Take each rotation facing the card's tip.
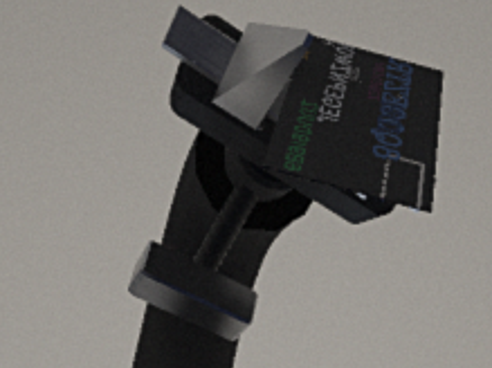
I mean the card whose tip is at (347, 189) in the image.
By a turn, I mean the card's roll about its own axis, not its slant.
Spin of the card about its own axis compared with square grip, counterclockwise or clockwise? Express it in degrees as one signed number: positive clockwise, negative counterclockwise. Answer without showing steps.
-18
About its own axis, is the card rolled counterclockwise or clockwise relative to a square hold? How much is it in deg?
Counterclockwise, 18°
